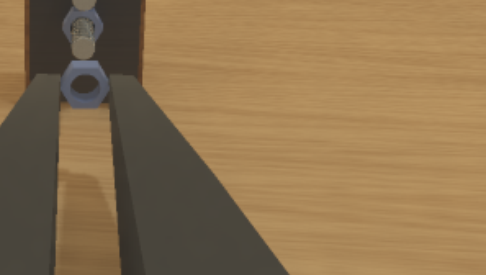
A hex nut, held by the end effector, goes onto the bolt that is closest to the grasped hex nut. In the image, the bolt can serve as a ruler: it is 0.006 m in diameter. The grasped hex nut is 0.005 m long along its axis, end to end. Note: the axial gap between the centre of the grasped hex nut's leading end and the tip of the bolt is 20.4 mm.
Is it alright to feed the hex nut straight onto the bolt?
No. Tilt the hex nut's back end 2 degrees left, pivoting on its leading end. Then guide it straight on.

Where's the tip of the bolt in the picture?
[83, 49]

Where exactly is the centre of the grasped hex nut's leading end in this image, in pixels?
[84, 79]

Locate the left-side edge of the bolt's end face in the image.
[71, 49]

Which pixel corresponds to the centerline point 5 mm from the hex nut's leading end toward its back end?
[85, 88]

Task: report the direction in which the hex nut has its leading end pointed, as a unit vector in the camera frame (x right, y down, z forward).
[-0.03, -0.36, 0.93]

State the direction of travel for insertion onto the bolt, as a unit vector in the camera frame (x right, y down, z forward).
[0.01, -0.35, 0.94]

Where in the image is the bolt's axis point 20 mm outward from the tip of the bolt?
[84, 77]

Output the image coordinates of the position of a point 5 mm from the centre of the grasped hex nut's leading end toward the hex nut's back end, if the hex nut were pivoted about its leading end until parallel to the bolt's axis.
[84, 88]

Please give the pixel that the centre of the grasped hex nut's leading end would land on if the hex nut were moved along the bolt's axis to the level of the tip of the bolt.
[83, 50]
